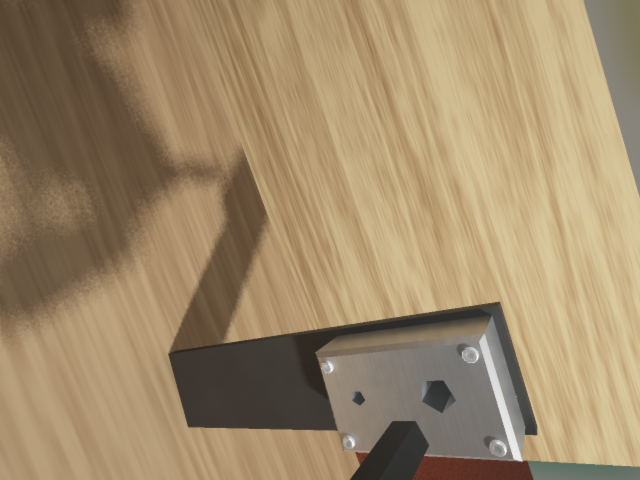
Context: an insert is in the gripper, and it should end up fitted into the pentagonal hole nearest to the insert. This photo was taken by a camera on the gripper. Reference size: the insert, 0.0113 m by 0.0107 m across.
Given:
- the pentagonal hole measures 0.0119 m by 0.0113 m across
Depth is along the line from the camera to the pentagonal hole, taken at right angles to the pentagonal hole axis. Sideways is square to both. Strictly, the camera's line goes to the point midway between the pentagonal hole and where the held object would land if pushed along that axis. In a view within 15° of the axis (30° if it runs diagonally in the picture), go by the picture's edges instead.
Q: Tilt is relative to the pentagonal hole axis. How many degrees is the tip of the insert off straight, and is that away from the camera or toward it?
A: 2°, away from the camera
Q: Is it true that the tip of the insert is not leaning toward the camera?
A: Yes
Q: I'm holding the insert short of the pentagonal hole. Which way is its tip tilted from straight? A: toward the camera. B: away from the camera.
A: B
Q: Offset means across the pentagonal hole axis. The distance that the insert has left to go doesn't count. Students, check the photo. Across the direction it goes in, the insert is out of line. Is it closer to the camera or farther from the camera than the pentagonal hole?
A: Farther
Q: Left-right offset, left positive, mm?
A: 1.5 mm
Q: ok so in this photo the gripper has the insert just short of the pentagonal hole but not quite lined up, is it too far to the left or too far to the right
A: too far to the left
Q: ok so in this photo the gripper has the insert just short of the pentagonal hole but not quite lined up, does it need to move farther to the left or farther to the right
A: farther to the right
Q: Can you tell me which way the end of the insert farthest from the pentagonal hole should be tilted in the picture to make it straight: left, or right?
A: Right
